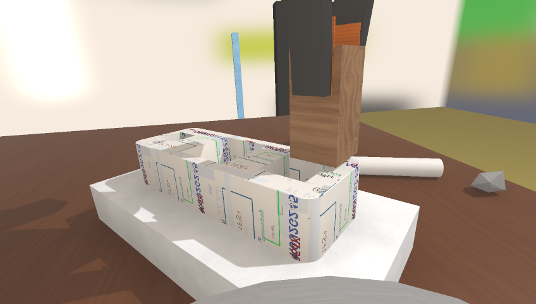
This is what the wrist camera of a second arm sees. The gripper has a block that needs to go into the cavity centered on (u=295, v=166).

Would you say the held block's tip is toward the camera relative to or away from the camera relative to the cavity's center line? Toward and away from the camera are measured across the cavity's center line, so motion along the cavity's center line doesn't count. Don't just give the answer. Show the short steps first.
Bottom at (324, 155), cavity at (295, 166)
Gap along the axis ≈ 2.5 mm
Pushed straight in, it lands at (324, 158)
Its miss has a component of 8.2 px away from the camera
Scale that way ≈ 0.53 px/mm
Offset = 8.2 / 0.53 = 15.5 mm
Final answer: Away
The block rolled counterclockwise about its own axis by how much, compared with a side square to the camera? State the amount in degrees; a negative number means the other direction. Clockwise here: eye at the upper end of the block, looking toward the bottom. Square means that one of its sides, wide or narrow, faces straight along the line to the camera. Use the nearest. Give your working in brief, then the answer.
Across its bottom, its midline runs from (303, 150) to (347, 159)
Square to the camera, that would run from (299, 154) to (349, 155)
So it's rolled about 27° clockwise
Final answer: -27
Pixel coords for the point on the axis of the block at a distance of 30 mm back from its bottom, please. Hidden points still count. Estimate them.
(325, 112)
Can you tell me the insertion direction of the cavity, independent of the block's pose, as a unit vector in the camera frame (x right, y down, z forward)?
[0.03, 0.94, 0.33]
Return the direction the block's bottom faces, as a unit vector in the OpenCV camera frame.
[0.03, 0.94, 0.33]
